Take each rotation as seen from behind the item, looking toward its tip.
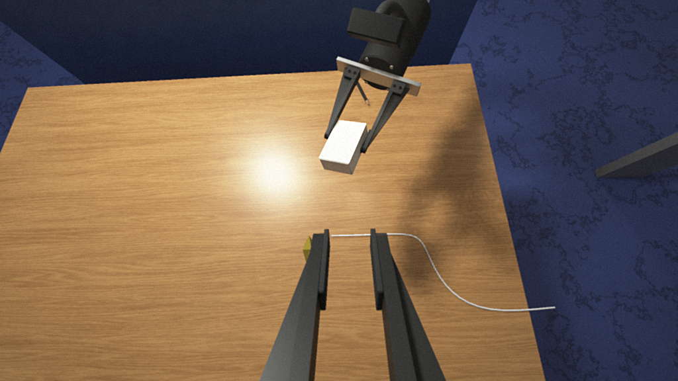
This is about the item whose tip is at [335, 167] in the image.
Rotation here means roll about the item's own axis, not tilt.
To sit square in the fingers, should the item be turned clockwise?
No
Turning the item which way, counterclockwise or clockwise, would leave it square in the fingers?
Counterclockwise
